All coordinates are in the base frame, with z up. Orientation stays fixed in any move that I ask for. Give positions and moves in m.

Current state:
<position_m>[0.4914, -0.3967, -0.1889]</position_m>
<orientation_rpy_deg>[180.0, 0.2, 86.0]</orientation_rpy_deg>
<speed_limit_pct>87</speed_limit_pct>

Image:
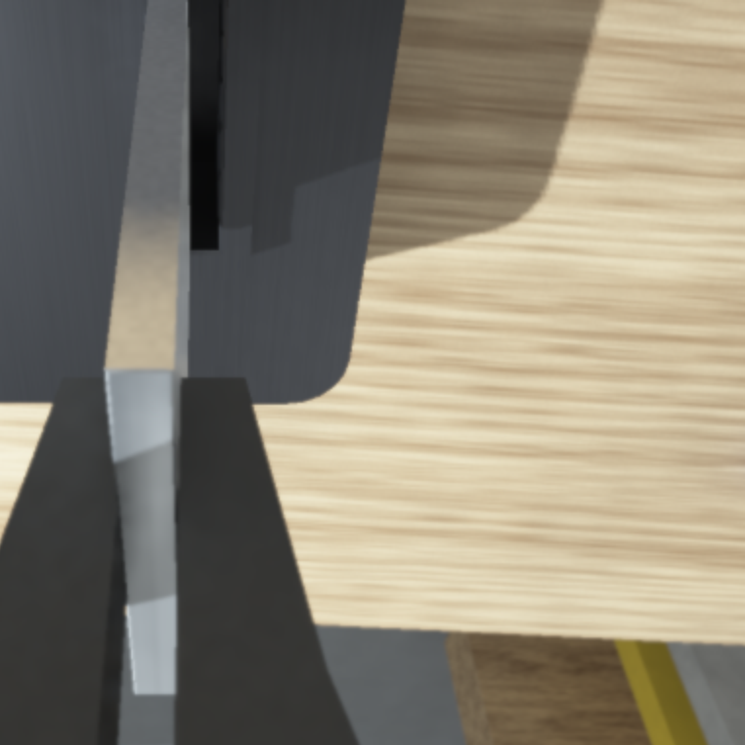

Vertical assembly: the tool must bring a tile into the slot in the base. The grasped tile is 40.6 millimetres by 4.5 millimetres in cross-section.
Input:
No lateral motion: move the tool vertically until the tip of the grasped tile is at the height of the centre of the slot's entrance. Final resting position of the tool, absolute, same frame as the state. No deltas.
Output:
[0.4914, -0.3967, -0.1961]
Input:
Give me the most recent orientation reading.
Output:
[180.0, 0.2, 86.0]
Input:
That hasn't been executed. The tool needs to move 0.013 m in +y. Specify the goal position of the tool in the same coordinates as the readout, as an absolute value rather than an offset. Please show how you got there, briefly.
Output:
Now at [0.4914, -0.3967, -0.1889]
Move by [0.0000, 0.0130, 0.0000]
x: 0.4914 + 0.0000 = 0.4914
y: -0.3967 + 0.0130 = -0.3837
z: -0.1889 + 0.0000 = -0.1889
Answer: [0.4914, -0.3837, -0.1889]
